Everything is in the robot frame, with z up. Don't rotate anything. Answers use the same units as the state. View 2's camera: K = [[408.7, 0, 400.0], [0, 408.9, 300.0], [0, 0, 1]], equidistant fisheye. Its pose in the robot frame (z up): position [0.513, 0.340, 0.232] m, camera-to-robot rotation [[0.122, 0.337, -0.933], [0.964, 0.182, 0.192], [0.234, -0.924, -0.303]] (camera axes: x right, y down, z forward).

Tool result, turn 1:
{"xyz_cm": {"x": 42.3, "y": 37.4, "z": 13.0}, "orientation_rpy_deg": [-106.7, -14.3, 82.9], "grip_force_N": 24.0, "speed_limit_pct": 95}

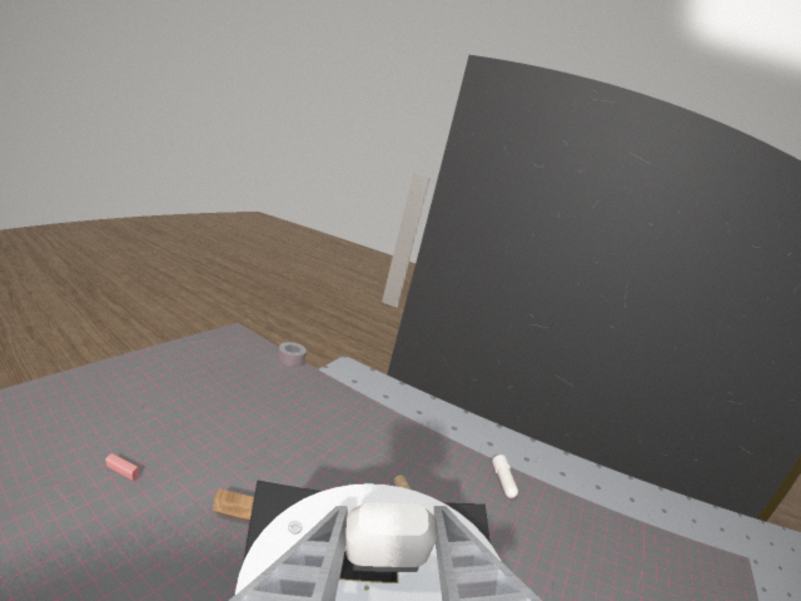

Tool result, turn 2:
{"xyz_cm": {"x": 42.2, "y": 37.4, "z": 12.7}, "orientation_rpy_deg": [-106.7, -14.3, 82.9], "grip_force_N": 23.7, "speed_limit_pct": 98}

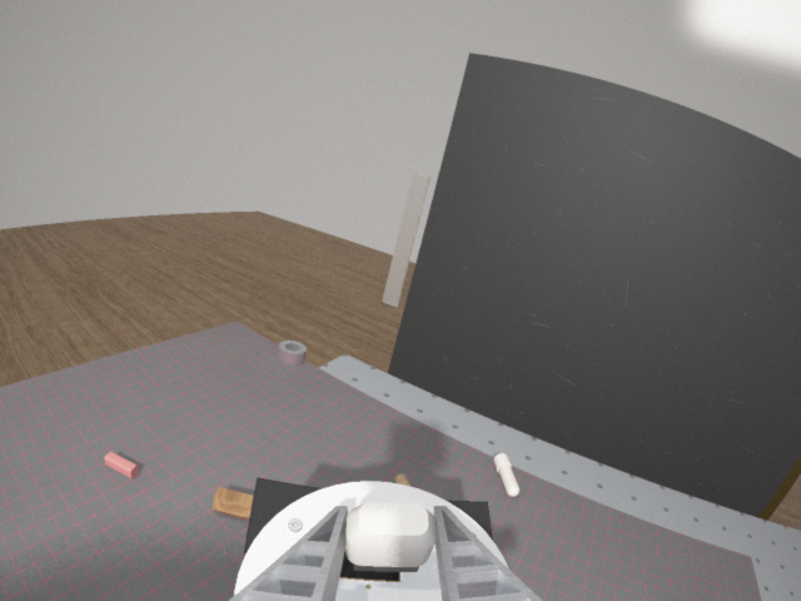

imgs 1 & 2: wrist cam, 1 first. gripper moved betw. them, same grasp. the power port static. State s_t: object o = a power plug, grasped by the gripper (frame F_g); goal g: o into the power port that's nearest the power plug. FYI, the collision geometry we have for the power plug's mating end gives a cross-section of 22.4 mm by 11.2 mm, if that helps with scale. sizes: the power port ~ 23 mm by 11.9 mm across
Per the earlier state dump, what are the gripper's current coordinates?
{"x": 42.2, "y": 37.4, "z": 12.7}
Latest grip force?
23.7 N
